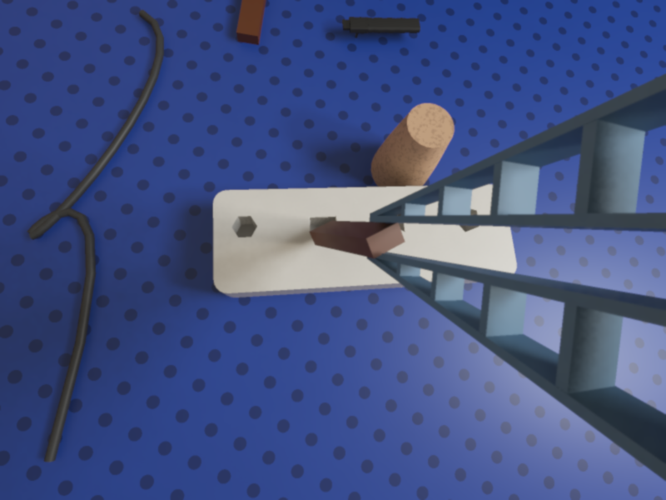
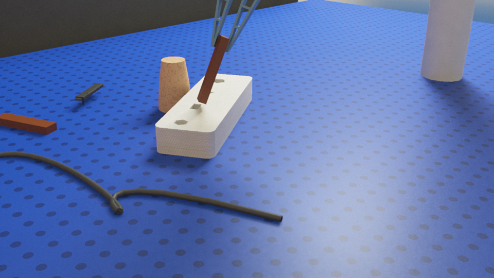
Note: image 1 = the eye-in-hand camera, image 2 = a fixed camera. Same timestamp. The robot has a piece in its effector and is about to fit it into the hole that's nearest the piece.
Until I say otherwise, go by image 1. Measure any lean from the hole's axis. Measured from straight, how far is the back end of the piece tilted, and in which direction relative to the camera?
11.0°, toward the camera
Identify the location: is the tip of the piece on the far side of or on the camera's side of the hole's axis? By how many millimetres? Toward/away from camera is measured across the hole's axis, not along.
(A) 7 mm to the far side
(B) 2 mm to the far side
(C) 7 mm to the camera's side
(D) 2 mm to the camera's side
C
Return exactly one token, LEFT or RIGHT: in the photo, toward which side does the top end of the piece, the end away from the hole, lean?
RIGHT
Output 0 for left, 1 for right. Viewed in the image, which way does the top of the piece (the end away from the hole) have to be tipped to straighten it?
0
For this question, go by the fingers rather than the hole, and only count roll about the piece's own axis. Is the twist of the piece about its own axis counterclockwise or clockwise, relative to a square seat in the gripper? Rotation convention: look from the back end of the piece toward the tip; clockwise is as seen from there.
Counterclockwise
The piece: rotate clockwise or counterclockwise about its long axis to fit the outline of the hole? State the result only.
Clockwise
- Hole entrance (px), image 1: (323, 223)
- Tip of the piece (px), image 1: (323, 232)
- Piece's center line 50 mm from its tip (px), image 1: (361, 237)
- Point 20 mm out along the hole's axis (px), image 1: (326, 213)
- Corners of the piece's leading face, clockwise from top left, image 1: (309, 231), (332, 220), (337, 234), (314, 245)
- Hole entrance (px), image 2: (195, 106)
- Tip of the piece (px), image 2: (201, 101)
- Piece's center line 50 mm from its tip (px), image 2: (217, 57)
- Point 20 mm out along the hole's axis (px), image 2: (194, 88)
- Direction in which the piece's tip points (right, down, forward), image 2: [-0.35, 0.91, 0.24]
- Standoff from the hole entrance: 7 mm
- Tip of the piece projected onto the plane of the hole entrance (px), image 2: (201, 107)
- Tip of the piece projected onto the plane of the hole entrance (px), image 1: (322, 235)
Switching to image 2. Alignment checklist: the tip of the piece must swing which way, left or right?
right
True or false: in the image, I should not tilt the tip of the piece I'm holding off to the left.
True
